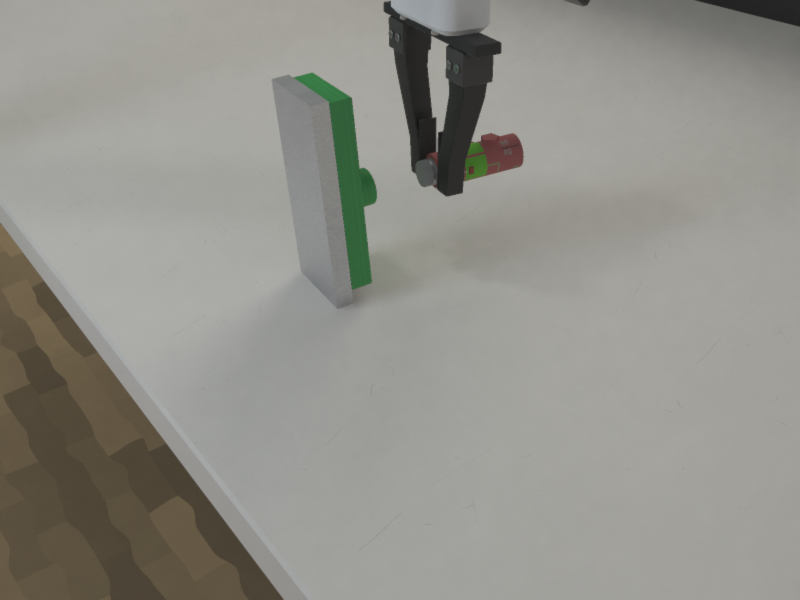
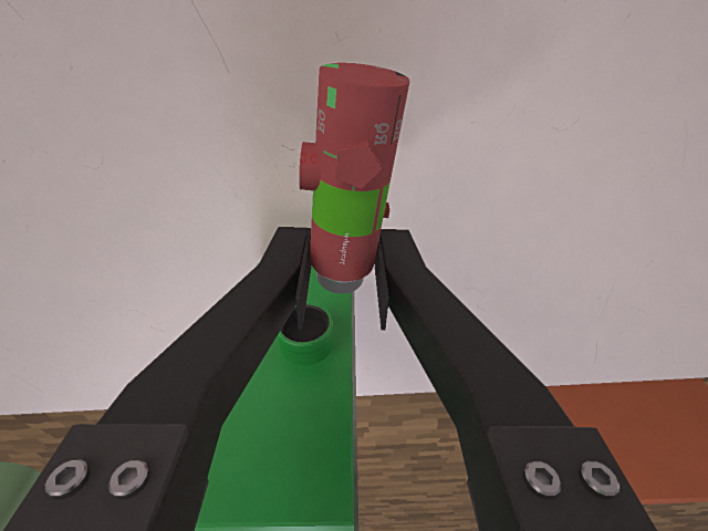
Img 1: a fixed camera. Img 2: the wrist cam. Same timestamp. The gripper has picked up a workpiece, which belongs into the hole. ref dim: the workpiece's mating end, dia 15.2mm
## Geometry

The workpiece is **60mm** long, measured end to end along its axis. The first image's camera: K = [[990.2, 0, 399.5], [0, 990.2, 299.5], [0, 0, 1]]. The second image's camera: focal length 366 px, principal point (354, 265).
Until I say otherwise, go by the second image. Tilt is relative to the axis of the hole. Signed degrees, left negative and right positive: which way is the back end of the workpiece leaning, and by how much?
+6°

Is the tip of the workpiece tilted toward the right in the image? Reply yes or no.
no

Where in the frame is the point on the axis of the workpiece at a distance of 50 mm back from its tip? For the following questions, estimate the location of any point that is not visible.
(358, 122)

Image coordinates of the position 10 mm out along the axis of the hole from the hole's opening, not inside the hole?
(302, 304)

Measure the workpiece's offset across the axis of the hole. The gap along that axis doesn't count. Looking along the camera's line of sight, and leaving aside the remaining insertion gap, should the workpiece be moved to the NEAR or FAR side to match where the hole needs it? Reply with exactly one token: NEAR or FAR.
FAR

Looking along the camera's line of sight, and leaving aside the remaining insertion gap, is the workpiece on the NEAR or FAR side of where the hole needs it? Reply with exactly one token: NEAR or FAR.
NEAR

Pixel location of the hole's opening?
(304, 322)

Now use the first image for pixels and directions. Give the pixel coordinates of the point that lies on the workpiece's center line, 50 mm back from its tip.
(499, 154)

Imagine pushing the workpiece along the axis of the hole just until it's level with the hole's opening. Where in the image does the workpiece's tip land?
(379, 187)

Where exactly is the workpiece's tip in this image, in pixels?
(420, 174)

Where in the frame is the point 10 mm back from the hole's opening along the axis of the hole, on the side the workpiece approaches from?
(384, 180)

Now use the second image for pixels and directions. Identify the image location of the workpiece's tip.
(339, 278)

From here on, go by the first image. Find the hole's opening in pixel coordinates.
(368, 185)

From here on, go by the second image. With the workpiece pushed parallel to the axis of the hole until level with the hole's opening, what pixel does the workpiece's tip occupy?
(340, 331)

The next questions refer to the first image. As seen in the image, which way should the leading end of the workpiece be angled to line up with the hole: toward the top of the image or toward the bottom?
bottom
